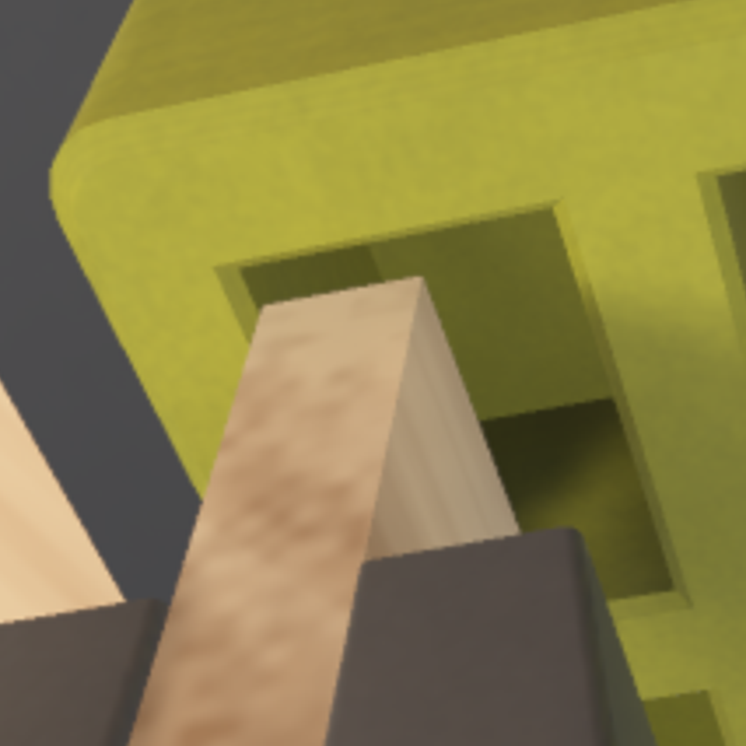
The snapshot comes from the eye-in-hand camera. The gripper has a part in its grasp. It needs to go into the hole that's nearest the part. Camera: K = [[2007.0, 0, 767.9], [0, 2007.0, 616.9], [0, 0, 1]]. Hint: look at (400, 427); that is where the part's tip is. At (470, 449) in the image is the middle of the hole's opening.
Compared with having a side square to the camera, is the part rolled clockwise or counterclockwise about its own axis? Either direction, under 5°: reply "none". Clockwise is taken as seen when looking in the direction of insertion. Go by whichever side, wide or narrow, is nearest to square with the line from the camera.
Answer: Counterclockwise
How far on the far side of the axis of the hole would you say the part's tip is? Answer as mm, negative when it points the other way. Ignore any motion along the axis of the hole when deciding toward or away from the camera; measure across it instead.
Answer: -1
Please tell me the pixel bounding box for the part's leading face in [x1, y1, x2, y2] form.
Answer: [263, 273, 524, 564]
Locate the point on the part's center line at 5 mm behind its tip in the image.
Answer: (388, 489)
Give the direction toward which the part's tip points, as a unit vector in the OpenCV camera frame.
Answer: [-0.01, -0.67, 0.74]
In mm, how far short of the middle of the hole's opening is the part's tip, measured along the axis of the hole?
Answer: 1 mm
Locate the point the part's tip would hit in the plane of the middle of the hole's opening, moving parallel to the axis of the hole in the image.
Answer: (402, 415)
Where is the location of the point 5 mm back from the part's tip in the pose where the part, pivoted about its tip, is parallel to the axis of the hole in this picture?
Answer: (387, 489)
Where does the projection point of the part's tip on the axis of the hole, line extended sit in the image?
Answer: (468, 462)
